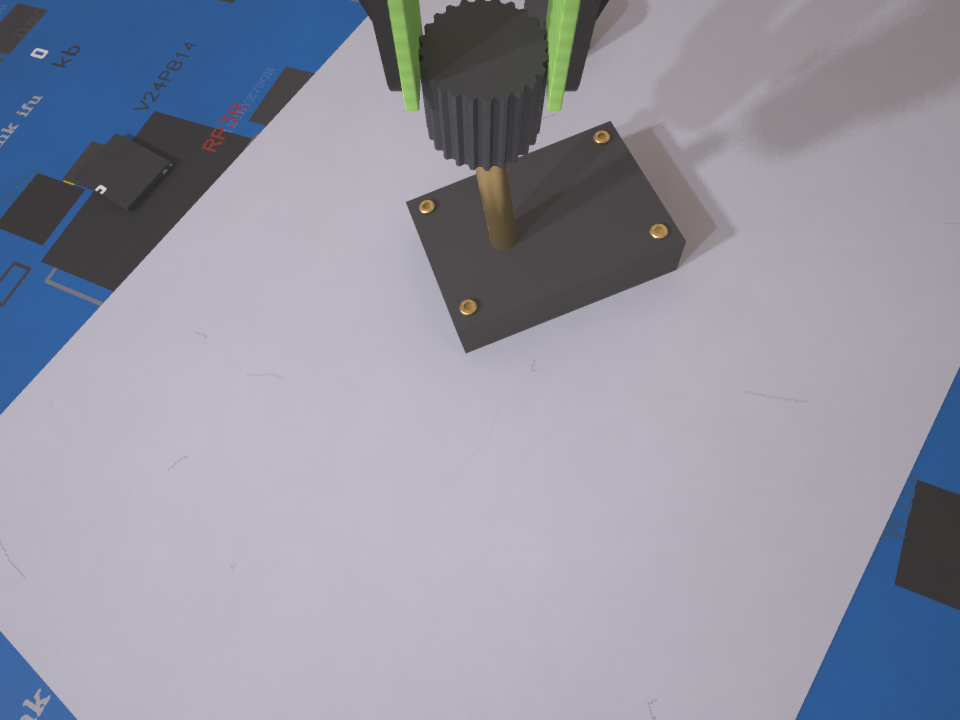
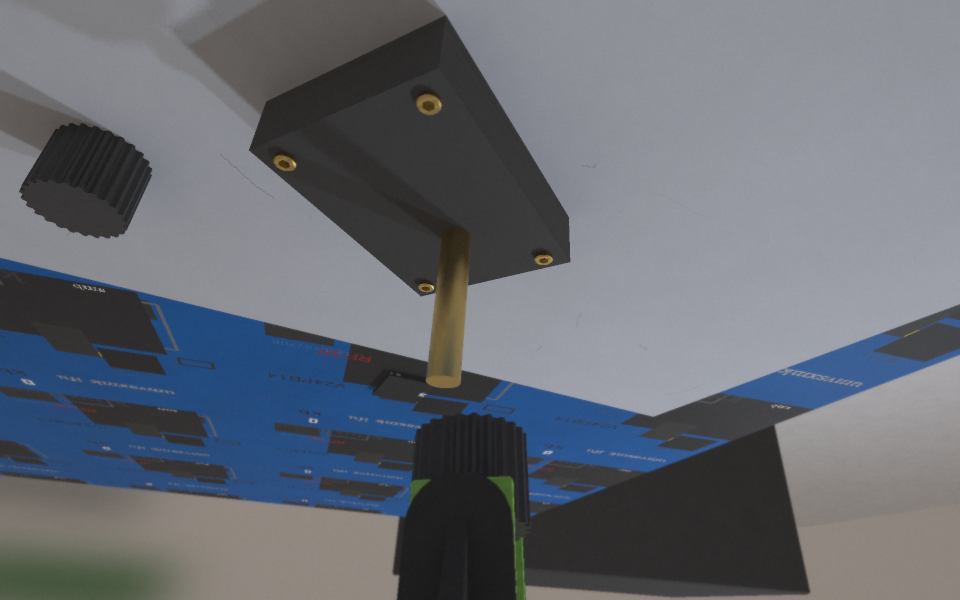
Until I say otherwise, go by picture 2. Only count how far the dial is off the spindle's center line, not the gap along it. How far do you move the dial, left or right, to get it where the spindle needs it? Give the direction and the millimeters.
6.8 mm left
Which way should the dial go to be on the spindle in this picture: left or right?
left
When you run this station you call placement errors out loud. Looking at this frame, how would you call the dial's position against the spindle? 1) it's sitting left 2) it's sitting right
2
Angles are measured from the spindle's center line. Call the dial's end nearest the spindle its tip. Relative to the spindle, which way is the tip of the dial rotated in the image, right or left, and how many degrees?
Left, 2 degrees
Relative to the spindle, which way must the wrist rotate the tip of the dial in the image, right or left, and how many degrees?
Right, 2 degrees
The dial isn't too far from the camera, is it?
No, it isn't.
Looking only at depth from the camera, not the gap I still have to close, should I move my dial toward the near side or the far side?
Toward the far side.
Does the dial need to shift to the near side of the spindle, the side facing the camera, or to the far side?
far
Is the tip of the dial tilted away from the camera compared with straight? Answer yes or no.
yes
